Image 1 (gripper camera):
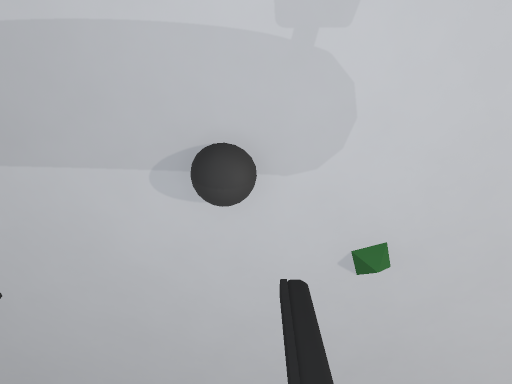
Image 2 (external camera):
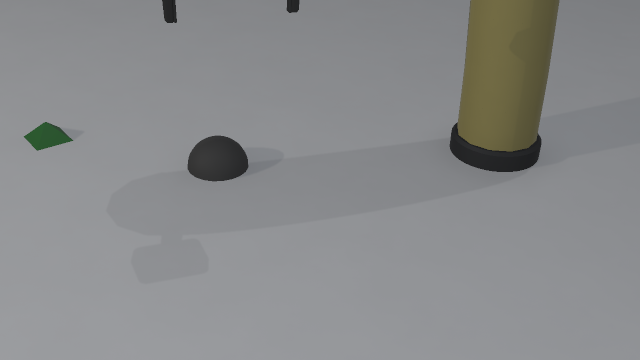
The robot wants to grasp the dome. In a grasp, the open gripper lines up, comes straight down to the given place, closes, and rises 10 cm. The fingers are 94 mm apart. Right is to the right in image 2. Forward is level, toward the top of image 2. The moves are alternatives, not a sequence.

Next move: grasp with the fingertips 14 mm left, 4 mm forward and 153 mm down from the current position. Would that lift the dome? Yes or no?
No

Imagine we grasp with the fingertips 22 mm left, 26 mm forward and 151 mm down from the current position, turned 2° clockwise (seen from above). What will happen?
It's held firmly, and lifts cleanly.

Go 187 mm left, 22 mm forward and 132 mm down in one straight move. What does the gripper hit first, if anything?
Nothing
